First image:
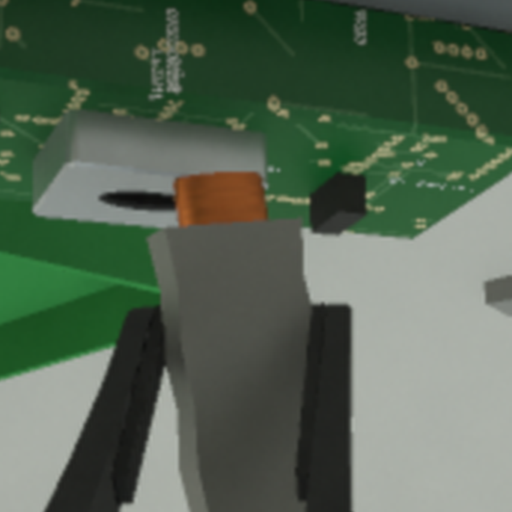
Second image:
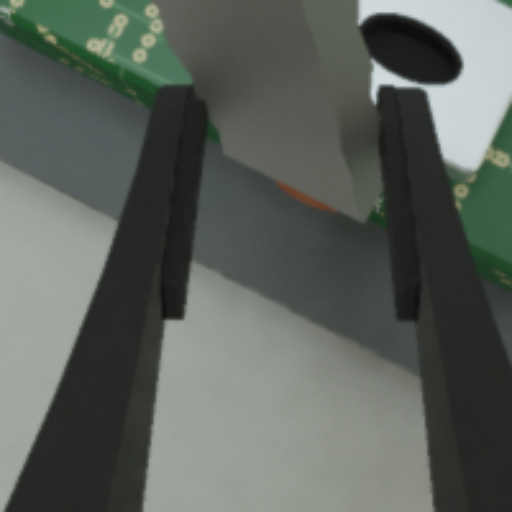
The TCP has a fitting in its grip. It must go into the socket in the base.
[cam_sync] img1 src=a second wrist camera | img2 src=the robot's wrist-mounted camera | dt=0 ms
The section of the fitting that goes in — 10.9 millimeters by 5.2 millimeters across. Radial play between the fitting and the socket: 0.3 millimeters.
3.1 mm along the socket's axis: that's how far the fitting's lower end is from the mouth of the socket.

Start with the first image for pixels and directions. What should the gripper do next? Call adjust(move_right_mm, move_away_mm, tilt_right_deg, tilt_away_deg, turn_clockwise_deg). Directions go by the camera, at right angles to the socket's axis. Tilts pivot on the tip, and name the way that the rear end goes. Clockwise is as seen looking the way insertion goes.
adjust(-8.1, 17.0, -7, -9, -1)

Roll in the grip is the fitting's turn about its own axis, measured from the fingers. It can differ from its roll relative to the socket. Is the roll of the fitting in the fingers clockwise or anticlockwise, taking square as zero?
clockwise
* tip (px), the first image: (217, 176)
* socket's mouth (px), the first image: (149, 201)
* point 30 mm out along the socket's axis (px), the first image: (151, 437)
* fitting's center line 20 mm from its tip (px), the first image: (242, 348)
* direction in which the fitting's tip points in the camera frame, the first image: [-0.15, -0.98, 0.09]
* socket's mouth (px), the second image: (410, 49)
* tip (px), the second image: (313, 182)
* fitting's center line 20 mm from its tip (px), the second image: (289, 111)
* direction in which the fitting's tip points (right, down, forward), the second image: [0.09, 0.39, 0.92]
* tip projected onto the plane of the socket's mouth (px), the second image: (314, 186)
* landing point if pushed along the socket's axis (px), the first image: (217, 151)
